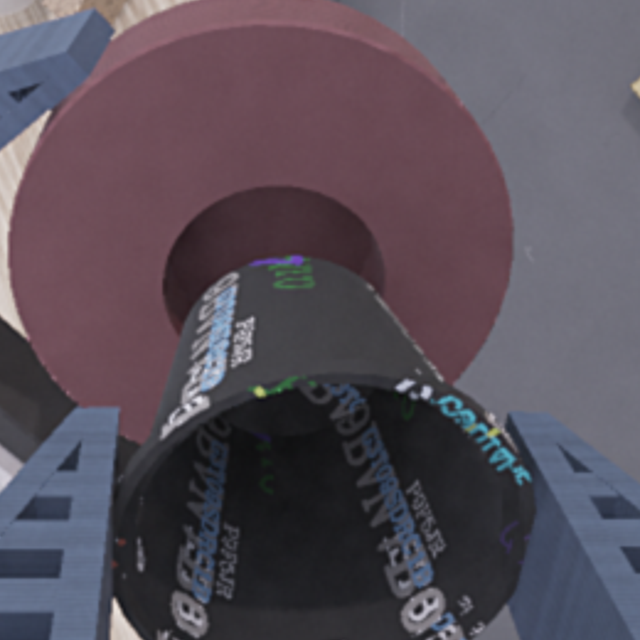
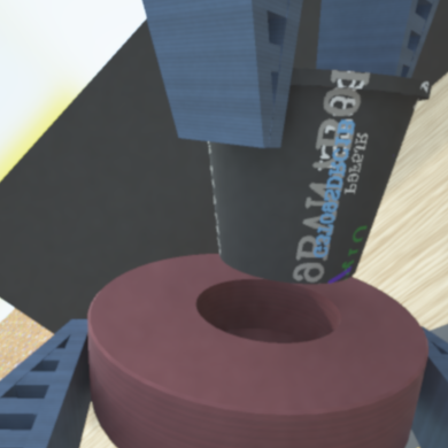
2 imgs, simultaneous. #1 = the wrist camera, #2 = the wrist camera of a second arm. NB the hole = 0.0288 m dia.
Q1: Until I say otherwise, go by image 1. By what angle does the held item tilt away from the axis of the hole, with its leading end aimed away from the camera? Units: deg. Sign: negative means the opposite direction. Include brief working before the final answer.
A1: If it were straight, the held item would be seen about 34° from end-on
It's seen about 34° from end-on
Its tail end leans 34 - 34 = 0°
Answer: 0
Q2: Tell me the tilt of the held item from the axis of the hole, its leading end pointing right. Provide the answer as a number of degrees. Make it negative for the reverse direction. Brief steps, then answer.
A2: Leading end at (287, 351)
30 mm back along its center line: (320, 535)
If it were straight, that would be at (313, 535)
The difference has a component of 7.5 px right
At about 10.97 px/mm, that's 7.5 / 10.97 = 0.7 mm
Its tail end leans asin(0.7 / 30) = 1° that way, so its leading end points left
Answer: -1
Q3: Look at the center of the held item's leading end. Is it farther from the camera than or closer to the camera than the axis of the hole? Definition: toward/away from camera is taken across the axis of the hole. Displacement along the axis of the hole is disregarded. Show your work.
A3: Image 1: leading end at (287, 351), hole at (274, 287)
Image 2: leading end at (286, 258), hole at (267, 306)
Let g be the gap along the axis, d the offset away from image 1's camera, and s the offset to the right in image 1
s ≈ 0.5 mm
In image 1 it looks 7.7 mm out along the axis: 0.5 g + 0.86 d = 7.7
In image 2 it looks 9.4 mm out along the axis: 0.91 g - 0.15 d + 0.4 s = 9.4
Solving: g = 10.6 mm, d = 2.8 mm
Answer: farther
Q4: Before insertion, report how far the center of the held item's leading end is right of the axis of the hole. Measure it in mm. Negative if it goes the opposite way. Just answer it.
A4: +0.5
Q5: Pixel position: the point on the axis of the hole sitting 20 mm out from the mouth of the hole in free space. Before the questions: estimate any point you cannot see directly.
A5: (286, 379)
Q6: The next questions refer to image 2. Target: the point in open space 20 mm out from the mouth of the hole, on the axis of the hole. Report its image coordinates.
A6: (276, 208)
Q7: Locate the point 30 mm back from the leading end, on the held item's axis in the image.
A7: (306, 93)
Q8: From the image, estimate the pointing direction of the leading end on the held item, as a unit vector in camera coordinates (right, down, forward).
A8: [-0.07, 0.96, 0.29]
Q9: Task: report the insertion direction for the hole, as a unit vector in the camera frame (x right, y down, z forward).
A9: [-0.05, 0.95, 0.30]
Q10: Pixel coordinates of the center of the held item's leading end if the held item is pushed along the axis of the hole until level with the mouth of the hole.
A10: (281, 308)
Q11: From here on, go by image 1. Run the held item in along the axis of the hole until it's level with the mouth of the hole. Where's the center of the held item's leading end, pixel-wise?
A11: (281, 305)
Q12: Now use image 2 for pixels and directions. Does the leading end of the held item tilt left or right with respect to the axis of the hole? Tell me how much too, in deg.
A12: left, 1°
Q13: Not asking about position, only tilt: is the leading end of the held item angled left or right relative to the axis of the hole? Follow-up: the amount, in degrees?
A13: left, 1°
